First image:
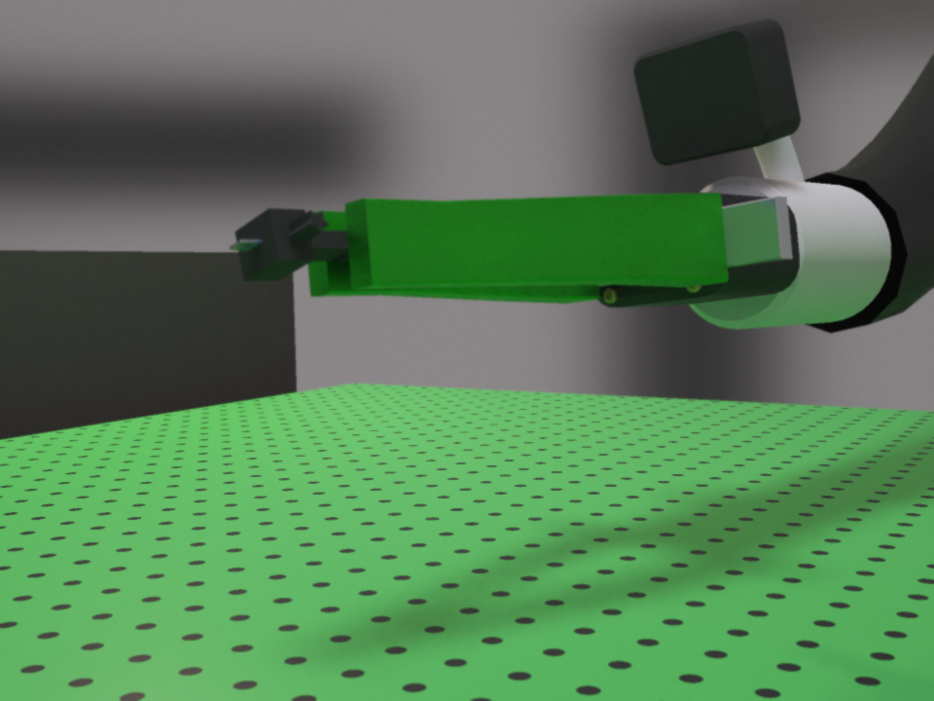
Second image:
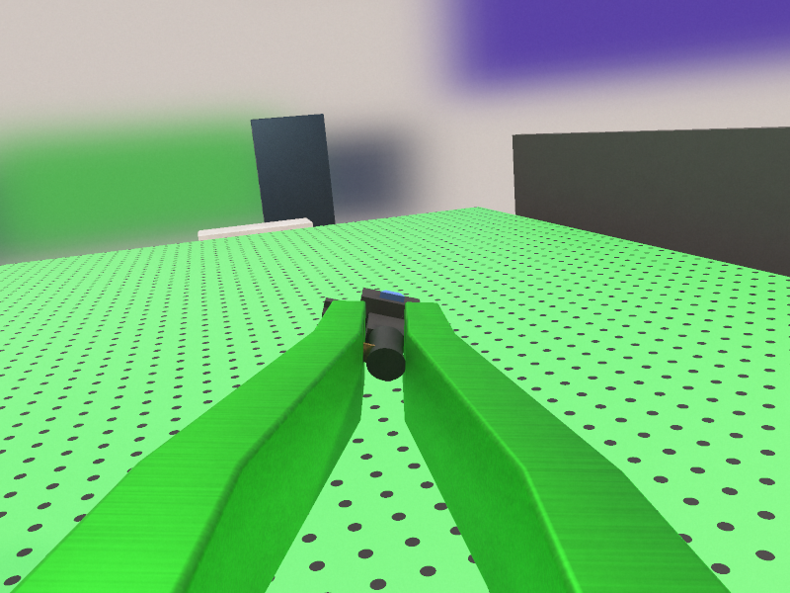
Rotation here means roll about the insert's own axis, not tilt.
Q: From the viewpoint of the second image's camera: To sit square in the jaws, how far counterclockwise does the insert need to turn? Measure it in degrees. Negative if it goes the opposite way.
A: 11
